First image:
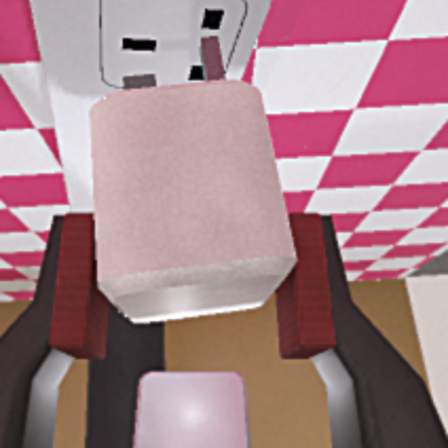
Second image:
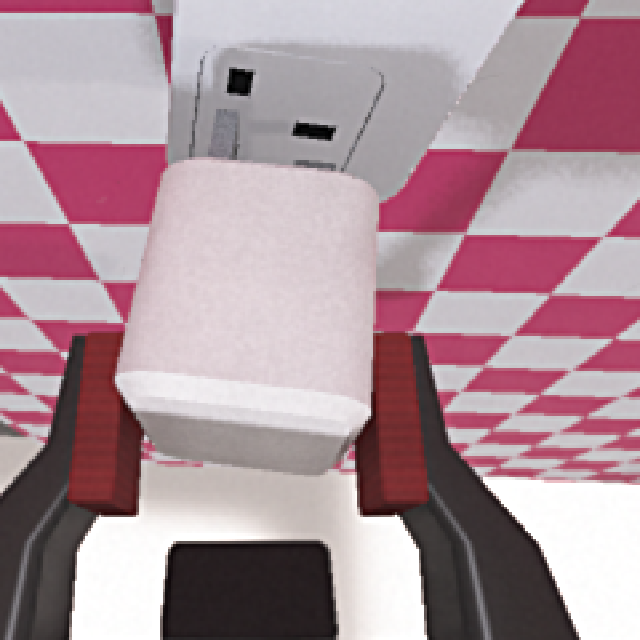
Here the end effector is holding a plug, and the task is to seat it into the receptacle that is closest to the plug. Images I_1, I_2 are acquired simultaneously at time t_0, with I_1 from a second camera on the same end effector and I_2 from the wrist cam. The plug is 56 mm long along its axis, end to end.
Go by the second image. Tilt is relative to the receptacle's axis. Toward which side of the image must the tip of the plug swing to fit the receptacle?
Left
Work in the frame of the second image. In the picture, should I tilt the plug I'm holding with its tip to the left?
Yes
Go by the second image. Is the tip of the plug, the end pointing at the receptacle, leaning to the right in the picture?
Yes
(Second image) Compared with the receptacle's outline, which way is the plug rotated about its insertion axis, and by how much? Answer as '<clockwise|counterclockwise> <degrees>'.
counterclockwise 8
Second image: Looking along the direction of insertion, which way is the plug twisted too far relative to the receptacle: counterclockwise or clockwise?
counterclockwise
